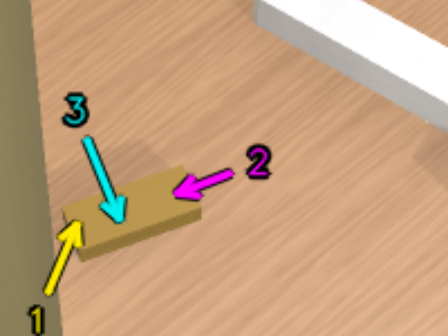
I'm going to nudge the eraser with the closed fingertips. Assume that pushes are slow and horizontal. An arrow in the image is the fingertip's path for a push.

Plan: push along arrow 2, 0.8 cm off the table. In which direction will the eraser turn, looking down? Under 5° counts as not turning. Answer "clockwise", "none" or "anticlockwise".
none
